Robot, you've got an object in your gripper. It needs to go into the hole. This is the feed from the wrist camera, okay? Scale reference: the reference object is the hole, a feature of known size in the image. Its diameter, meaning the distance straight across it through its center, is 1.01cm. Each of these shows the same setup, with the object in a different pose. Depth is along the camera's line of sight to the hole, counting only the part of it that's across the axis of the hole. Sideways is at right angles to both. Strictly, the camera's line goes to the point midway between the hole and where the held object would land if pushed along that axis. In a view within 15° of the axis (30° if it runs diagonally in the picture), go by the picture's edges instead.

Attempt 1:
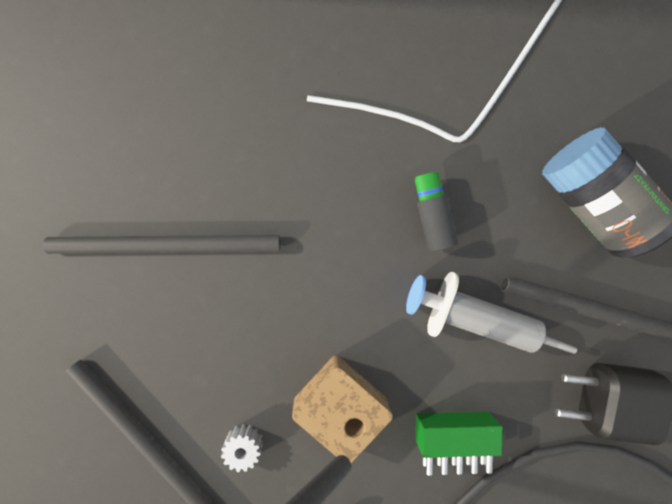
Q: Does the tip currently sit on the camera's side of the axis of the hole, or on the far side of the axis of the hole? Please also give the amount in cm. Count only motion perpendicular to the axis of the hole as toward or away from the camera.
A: 0.30 cm to the far side
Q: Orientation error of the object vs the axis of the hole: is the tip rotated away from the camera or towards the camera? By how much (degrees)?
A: 18° away
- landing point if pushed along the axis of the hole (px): (339, 436)

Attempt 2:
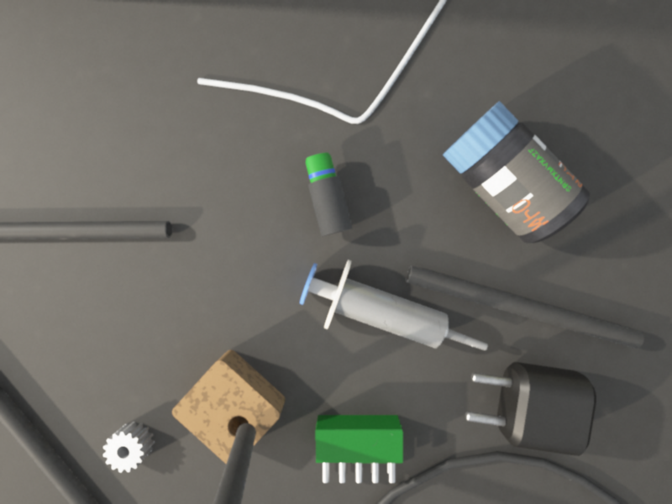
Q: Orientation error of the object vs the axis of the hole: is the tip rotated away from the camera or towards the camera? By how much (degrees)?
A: 7° away
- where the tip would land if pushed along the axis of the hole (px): (248, 429)

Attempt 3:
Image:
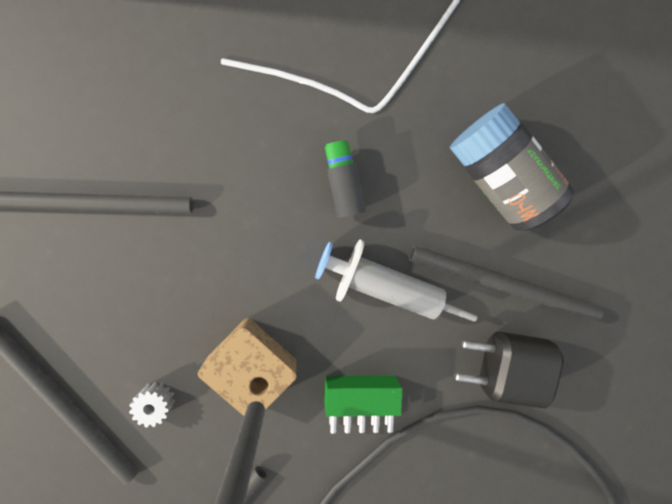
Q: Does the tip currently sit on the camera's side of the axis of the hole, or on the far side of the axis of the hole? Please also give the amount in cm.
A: 0.11 cm to the camera's side
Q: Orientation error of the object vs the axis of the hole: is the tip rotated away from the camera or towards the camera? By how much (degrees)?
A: 4° away
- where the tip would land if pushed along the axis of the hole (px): (261, 385)

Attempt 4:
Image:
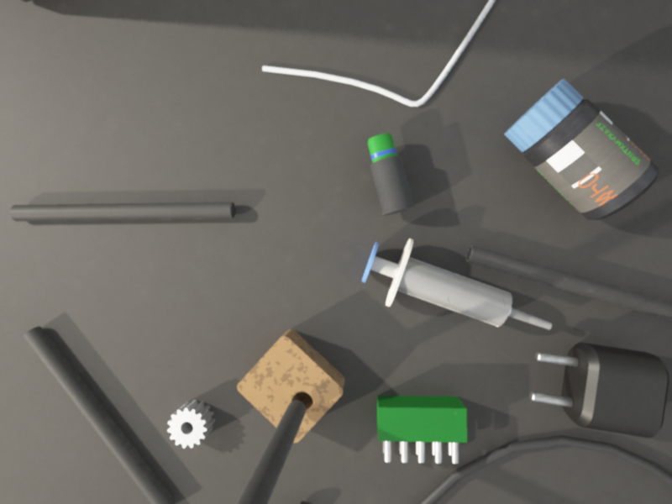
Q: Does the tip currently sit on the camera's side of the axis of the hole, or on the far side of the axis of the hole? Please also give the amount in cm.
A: 0.19 cm to the far side
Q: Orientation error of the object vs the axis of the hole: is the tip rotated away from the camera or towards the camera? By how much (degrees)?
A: 4° towards
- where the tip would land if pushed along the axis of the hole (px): (298, 405)

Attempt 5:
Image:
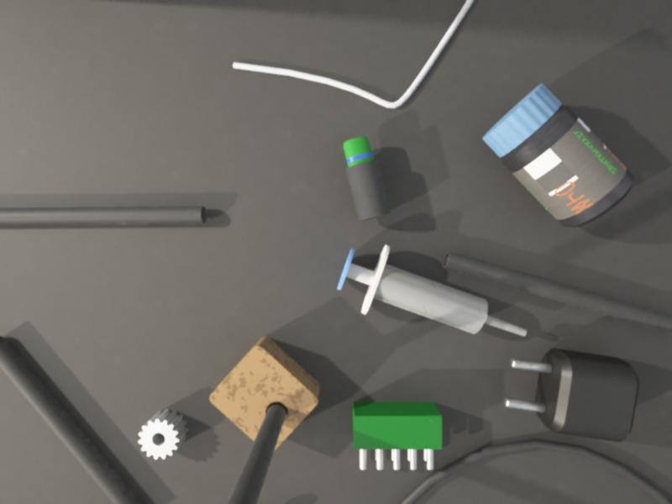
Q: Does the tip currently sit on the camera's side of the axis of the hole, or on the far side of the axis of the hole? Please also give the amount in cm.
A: 0.00 cm
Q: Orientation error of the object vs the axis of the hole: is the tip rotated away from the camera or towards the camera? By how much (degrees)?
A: 0°
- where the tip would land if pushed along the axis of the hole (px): (276, 412)

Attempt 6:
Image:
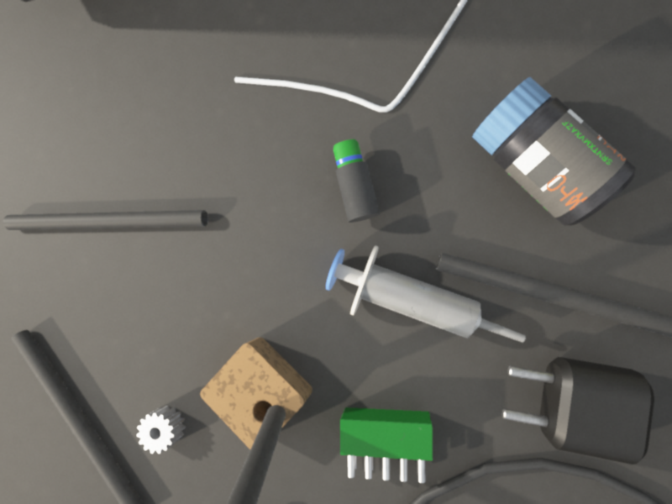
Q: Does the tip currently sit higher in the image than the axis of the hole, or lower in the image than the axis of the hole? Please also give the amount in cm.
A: 0.04 cm lower
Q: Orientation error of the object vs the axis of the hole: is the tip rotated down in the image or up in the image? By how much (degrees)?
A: 4° up
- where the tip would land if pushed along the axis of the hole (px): (276, 413)

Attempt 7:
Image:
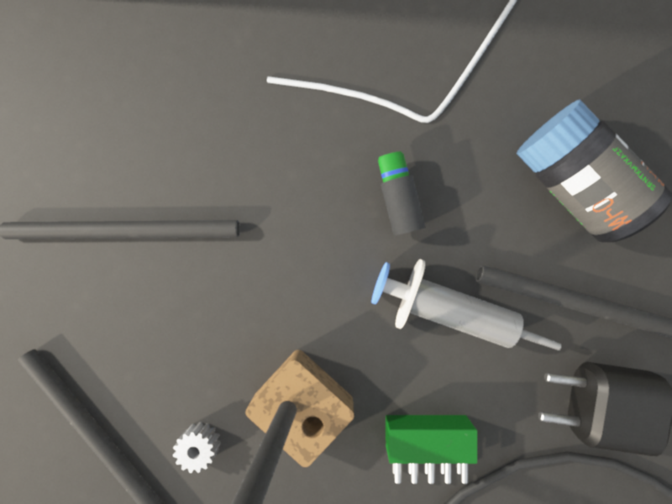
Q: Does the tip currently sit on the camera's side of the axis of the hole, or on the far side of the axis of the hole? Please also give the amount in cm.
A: 0.60 cm to the camera's side
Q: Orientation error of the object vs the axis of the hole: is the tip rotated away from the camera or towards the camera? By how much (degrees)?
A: 2° towards
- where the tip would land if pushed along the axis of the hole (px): (288, 407)

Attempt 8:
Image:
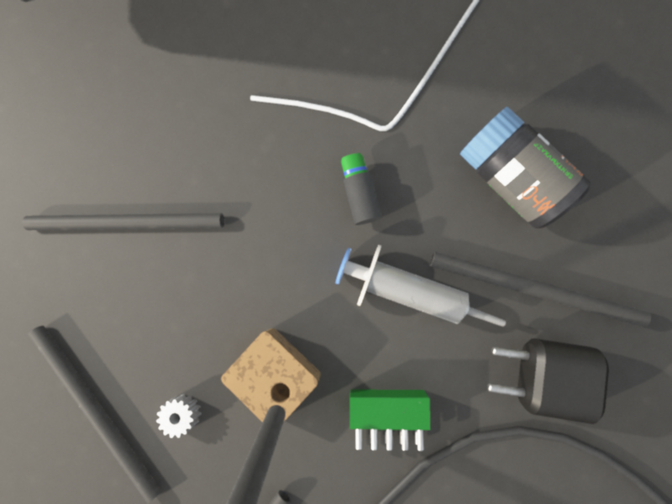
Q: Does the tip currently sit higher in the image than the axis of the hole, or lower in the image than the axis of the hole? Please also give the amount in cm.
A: 0.36 cm lower
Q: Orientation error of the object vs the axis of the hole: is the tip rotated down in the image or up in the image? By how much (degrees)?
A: 6° up
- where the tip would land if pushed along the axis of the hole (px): (285, 400)
